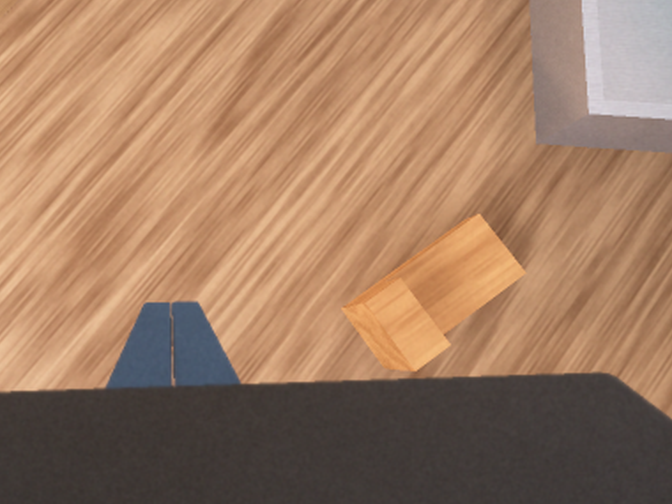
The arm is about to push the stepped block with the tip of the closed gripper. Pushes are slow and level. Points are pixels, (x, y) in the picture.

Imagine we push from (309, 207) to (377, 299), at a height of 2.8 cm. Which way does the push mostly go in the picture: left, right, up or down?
down

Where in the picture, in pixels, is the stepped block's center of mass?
(423, 299)

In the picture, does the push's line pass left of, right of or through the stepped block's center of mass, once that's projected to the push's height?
Left of it

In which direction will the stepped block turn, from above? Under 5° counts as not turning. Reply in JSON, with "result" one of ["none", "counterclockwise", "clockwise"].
{"result": "counterclockwise"}
